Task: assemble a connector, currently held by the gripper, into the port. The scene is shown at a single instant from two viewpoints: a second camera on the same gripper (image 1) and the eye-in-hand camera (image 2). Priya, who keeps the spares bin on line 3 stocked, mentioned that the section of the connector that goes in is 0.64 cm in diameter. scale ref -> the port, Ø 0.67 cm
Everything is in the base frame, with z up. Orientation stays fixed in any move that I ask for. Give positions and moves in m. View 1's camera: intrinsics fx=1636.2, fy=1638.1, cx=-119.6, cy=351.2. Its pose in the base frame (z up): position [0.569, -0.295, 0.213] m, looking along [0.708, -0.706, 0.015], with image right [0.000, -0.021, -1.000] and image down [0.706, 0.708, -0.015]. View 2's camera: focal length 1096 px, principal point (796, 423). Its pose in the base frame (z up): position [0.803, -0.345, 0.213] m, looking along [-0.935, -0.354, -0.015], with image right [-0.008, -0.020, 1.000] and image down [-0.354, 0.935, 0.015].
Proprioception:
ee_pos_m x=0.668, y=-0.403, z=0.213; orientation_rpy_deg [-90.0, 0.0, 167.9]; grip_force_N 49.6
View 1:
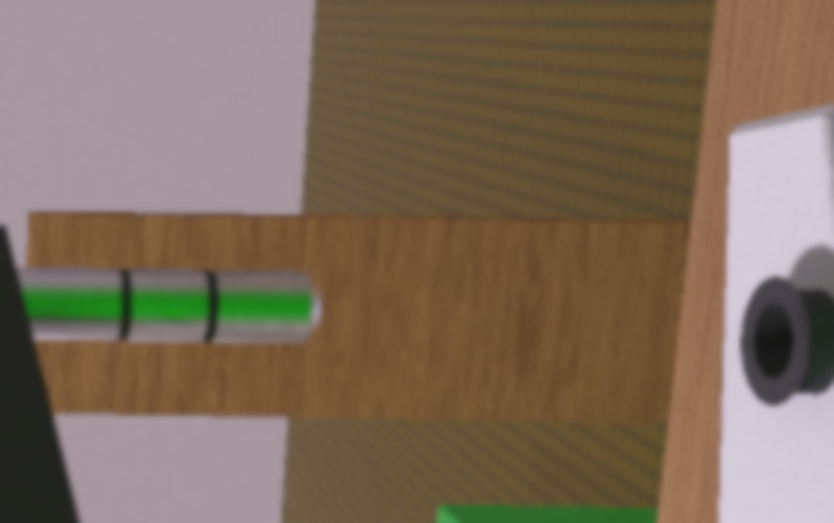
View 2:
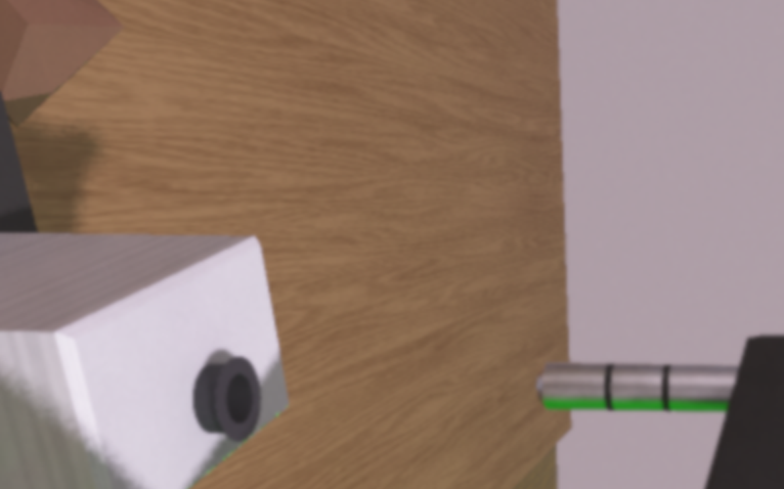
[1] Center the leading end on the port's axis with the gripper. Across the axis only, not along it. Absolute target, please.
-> x=0.669, y=-0.400, z=0.213

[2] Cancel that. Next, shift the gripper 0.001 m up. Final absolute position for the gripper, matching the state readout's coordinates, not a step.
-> x=0.668, y=-0.403, z=0.214
